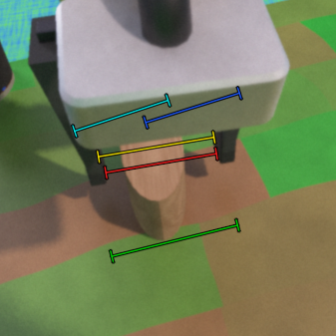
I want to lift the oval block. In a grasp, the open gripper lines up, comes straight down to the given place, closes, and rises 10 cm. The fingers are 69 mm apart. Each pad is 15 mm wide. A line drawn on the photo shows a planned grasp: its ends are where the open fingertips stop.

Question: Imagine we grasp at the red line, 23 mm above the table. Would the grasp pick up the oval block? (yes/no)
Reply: yes
